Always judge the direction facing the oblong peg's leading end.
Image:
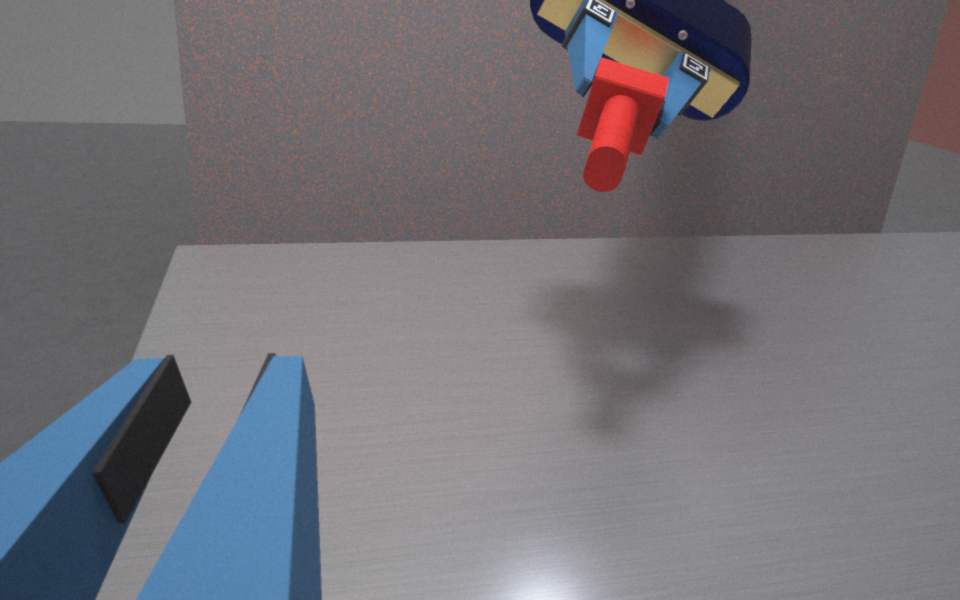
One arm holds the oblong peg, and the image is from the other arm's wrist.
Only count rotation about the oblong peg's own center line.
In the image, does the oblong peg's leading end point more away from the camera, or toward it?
Toward

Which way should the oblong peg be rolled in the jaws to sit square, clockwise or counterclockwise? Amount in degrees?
Clockwise, 14°
